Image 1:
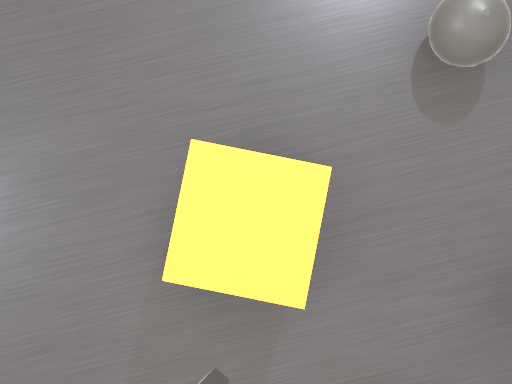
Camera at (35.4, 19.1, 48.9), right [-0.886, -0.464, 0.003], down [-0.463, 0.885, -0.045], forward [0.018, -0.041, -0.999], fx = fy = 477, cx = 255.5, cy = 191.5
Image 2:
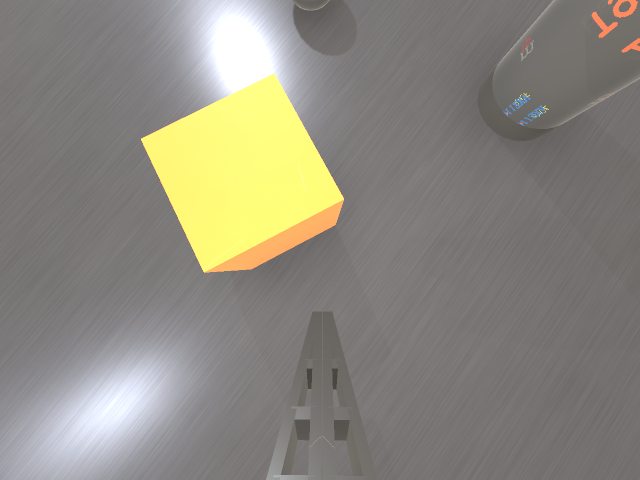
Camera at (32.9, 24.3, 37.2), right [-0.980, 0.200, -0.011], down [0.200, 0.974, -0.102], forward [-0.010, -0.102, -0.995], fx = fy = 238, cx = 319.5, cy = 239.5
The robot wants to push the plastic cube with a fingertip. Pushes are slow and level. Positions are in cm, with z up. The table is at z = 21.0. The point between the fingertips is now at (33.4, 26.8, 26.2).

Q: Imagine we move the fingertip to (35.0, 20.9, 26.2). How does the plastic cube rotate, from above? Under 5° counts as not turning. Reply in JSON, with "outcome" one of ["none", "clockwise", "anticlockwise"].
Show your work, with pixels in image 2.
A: The push goes from (322, 320) to (263, 202).
In image 2, it goes mostly up.
The center of mass is at (260, 191). Projected to the push's height, it's at (250, 179).
The push's line passes through the center of mass.
Pushing up, through the center of mass, slides it with almost no turn.
Answer: {"outcome": "none"}

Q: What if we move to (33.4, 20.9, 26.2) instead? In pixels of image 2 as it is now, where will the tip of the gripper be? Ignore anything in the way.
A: (297, 195)

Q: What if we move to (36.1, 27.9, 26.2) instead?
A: (267, 358)
